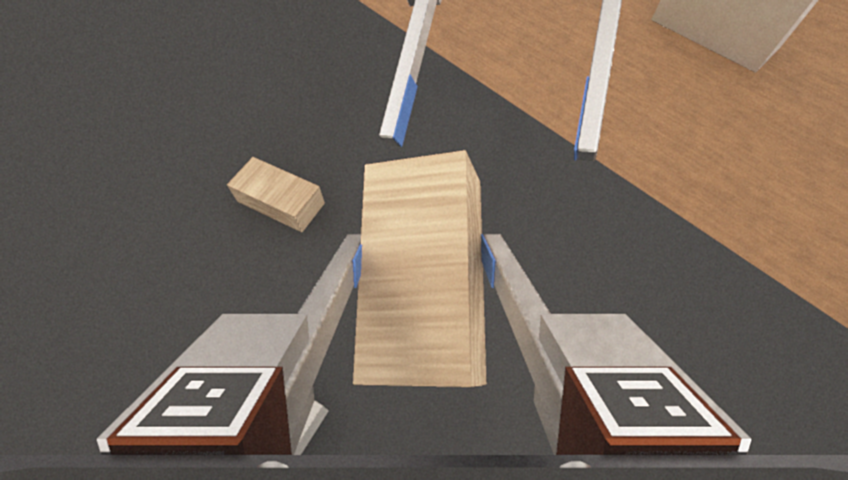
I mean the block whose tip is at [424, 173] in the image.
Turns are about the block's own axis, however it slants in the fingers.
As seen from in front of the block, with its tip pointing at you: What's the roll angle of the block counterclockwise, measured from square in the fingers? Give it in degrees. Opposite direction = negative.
-18
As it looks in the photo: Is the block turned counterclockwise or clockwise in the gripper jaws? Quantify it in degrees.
18° counterclockwise
